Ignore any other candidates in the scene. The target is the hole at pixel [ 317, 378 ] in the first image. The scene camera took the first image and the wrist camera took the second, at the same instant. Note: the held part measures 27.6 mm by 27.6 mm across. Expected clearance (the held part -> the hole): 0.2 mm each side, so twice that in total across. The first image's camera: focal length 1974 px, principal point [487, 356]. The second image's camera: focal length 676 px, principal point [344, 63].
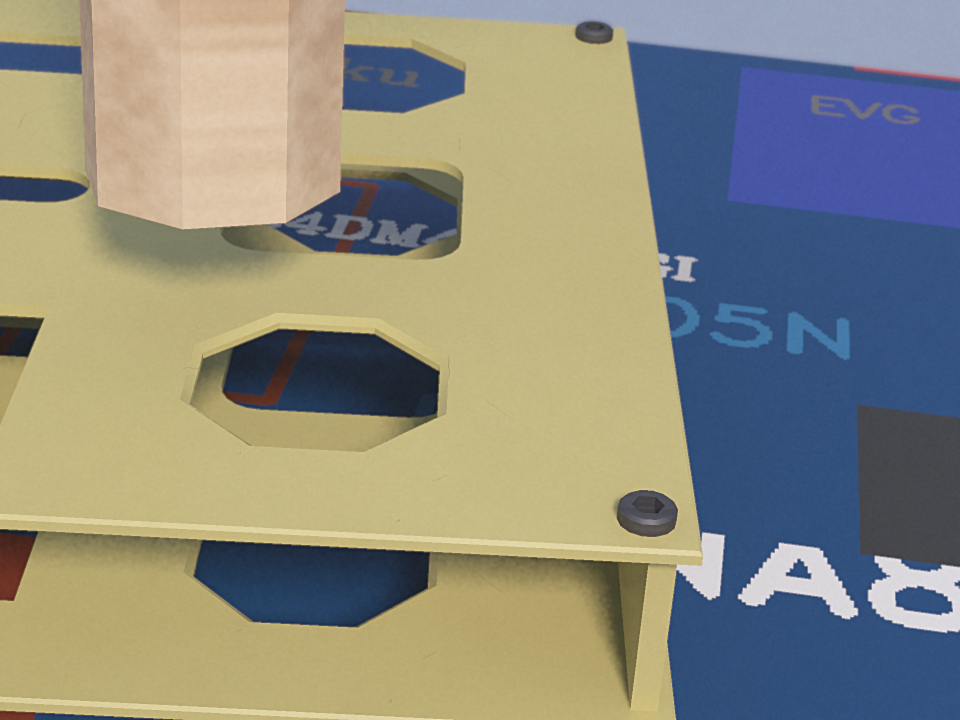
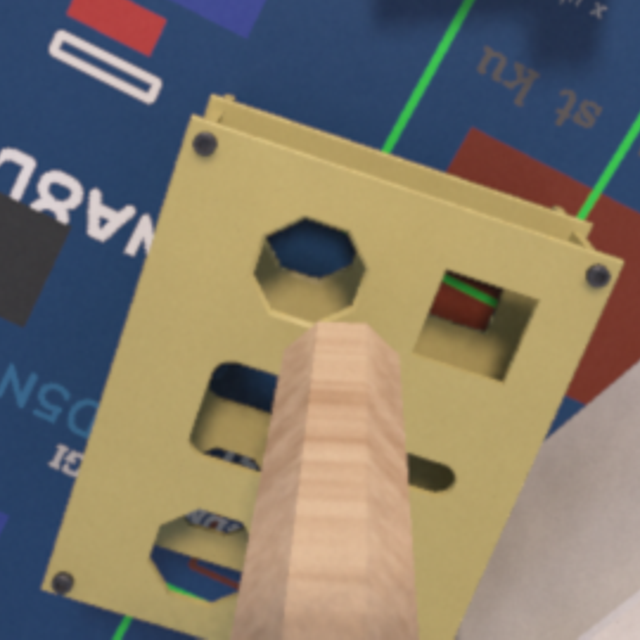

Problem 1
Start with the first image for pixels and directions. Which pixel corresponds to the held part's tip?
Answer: [212, 180]
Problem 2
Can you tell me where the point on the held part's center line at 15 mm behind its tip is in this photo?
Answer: [211, 55]
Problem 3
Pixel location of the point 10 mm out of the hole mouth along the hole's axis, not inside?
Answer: [319, 302]
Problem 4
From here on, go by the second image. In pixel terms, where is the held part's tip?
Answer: [340, 373]
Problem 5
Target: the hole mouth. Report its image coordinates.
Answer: [309, 273]
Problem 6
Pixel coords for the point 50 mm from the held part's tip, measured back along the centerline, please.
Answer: [329, 574]
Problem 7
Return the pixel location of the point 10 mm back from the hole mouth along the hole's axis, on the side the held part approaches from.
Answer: [306, 292]
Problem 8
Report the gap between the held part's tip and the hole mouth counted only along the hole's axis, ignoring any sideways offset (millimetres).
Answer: 18.3 mm
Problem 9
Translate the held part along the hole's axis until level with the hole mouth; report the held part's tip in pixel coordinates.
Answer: [342, 330]
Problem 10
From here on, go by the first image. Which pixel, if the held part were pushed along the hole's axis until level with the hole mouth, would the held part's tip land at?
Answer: [213, 318]
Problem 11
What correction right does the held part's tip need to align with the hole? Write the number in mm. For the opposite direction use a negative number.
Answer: +12.2
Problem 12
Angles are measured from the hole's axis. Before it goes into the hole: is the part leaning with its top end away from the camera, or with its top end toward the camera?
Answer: away
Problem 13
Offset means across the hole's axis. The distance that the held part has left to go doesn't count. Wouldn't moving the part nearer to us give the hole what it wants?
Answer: Yes
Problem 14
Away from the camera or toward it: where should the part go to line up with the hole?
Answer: Toward it
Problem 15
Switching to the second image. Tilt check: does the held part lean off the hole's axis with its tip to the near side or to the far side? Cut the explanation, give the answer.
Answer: Near side
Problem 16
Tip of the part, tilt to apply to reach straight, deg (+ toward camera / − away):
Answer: -4°
